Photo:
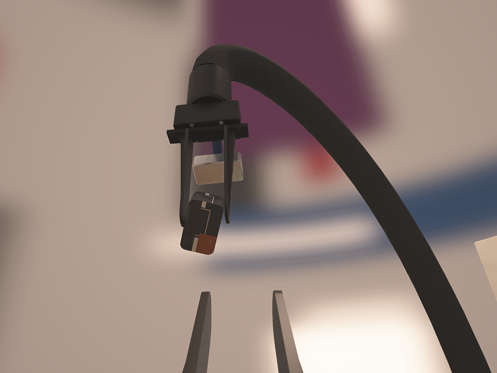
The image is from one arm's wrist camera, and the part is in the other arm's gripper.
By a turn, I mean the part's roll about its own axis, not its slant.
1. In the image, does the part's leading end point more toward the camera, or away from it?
toward

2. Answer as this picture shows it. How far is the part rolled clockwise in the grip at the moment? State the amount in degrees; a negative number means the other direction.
19
